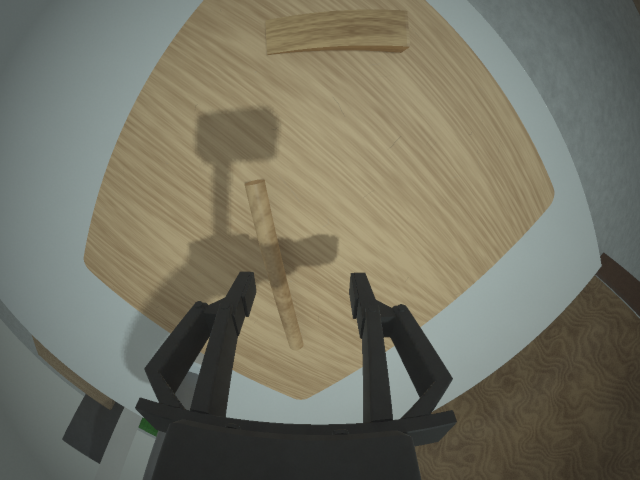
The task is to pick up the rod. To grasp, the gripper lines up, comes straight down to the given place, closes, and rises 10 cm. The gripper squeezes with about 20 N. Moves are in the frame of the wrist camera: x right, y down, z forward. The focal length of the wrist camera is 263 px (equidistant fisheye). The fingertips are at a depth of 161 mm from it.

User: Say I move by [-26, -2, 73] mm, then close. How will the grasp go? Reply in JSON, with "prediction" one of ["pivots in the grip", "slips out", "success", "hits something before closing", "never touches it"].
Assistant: {"prediction": "success"}

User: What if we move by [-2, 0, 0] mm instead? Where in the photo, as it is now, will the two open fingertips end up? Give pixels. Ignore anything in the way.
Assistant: [253, 281] and [347, 282]

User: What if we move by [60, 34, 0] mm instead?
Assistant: [350, 333] and [434, 328]
